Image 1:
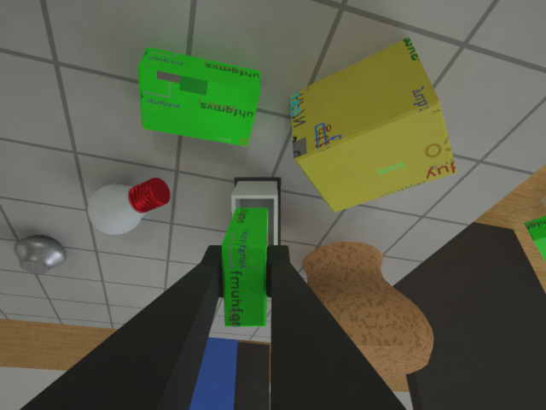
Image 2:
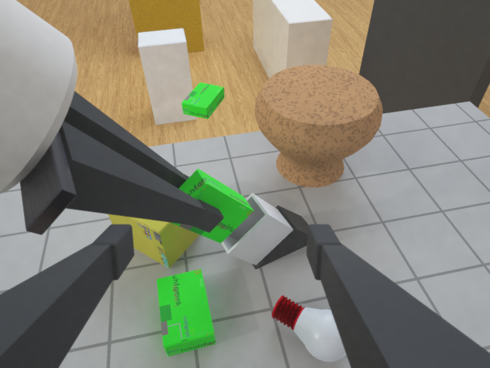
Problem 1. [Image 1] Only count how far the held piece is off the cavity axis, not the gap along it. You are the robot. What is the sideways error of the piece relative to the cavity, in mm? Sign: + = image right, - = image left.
-0.8 mm

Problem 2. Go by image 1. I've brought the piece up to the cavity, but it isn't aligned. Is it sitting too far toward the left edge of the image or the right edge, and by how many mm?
The left edge, 0.8 mm

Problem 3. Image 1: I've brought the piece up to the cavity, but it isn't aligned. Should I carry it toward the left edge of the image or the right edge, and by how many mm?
The right edge, 0.8 mm
